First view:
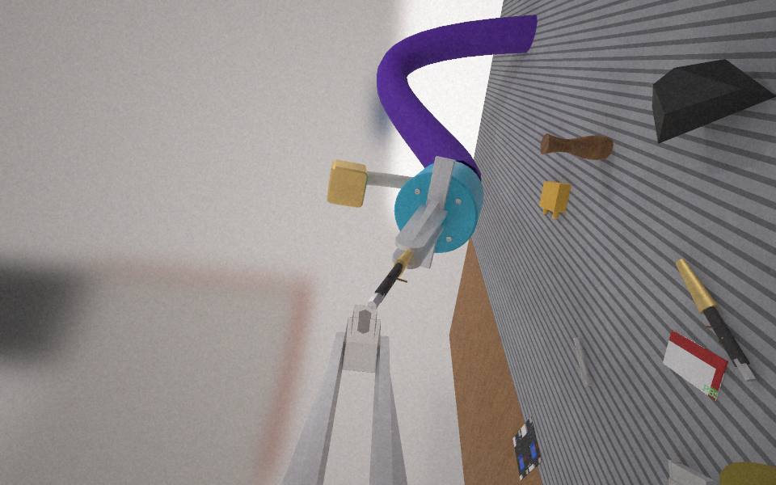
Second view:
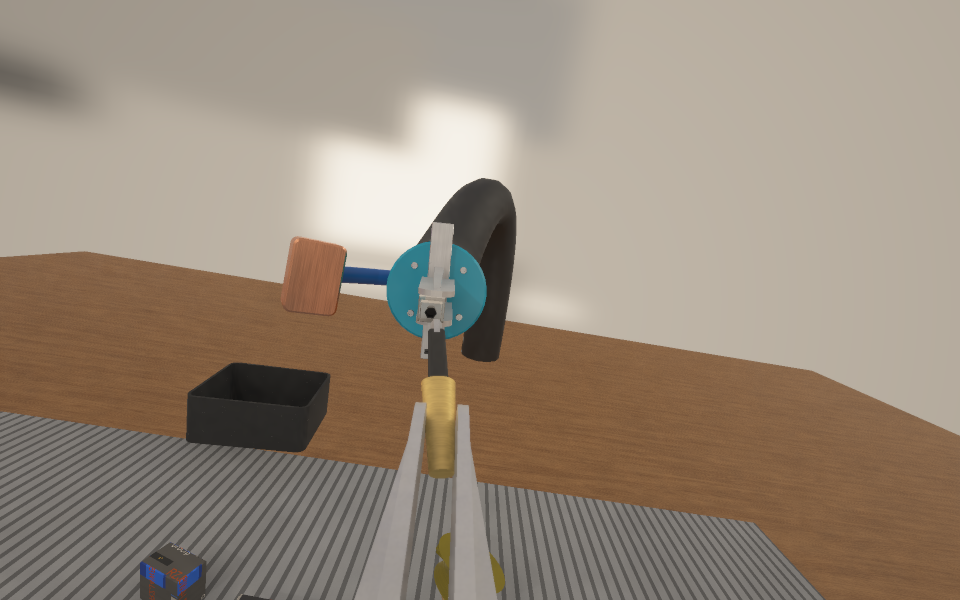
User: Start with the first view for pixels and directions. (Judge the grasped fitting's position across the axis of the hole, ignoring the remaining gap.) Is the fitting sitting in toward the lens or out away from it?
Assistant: out
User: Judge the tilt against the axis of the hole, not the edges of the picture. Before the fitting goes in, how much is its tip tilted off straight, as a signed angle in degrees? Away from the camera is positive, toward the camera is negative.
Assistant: -4°
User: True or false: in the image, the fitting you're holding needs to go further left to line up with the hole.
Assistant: True
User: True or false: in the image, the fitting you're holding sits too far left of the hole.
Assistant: False
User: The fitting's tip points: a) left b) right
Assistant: a
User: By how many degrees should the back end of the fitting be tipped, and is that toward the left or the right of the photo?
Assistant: 18°, toward the left.
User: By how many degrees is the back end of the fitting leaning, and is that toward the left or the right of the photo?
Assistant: 18°, toward the right.
